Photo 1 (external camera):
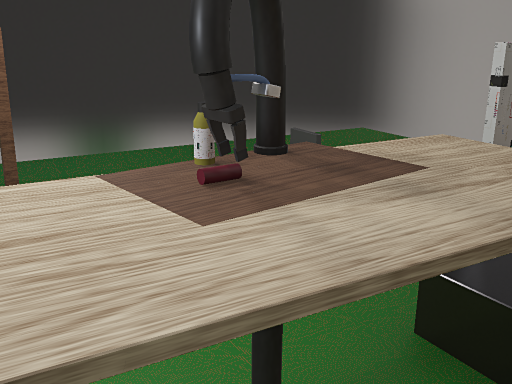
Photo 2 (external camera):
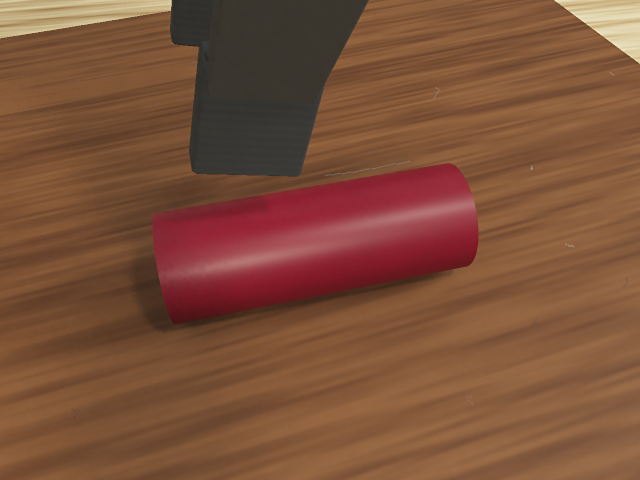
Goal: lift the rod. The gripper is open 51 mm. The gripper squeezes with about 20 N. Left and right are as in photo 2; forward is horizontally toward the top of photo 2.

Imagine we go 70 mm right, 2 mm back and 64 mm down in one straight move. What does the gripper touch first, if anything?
The rod
